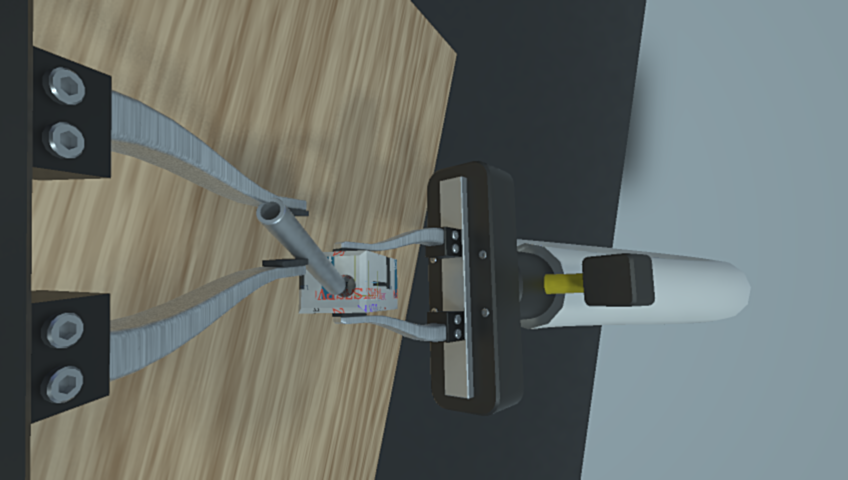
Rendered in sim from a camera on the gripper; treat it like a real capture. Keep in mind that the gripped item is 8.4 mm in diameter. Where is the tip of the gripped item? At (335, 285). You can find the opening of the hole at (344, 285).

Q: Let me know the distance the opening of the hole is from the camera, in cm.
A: 19.5 cm

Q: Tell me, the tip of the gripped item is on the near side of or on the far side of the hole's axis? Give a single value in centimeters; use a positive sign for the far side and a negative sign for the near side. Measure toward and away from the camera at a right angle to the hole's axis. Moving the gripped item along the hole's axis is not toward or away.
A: 0.14

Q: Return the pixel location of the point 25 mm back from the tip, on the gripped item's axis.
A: (317, 264)

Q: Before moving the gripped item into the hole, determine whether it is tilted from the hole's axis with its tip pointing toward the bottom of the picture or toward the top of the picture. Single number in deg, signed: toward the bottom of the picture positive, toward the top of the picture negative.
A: 16

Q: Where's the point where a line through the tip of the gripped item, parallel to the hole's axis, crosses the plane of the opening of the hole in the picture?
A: (342, 285)

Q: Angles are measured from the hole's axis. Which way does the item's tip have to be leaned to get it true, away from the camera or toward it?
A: Toward

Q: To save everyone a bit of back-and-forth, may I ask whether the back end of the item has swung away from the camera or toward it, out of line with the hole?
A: Toward

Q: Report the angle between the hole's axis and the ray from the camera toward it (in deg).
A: 22

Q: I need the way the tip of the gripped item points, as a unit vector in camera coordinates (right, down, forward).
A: [0.08, 0.39, 0.92]

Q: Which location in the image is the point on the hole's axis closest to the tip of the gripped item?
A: (338, 285)

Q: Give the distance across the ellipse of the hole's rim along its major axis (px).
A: 23

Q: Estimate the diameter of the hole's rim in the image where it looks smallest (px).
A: 21

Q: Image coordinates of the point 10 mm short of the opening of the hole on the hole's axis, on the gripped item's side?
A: (335, 285)

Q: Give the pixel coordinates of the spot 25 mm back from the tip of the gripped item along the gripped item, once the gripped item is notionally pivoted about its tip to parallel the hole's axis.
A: (308, 283)

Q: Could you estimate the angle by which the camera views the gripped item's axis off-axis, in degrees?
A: 24

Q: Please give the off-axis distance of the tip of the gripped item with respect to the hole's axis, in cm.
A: 0.14
